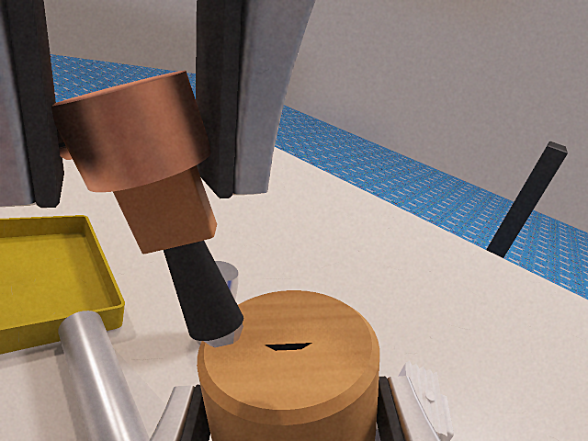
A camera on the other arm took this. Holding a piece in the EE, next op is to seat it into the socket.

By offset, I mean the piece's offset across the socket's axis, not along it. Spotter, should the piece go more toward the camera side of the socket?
No

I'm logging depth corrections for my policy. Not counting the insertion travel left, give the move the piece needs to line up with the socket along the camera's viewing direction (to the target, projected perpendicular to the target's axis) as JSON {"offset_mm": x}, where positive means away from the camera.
{"offset_mm": 9.4}

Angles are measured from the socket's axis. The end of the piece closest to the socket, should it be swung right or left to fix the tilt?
It should be swung left.

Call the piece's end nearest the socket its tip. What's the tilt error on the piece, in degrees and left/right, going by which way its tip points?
10° right

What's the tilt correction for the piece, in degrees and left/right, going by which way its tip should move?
10° left

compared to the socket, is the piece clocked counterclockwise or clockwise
counterclockwise

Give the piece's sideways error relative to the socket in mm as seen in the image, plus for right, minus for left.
-13.2 mm

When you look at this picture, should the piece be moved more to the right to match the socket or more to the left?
right
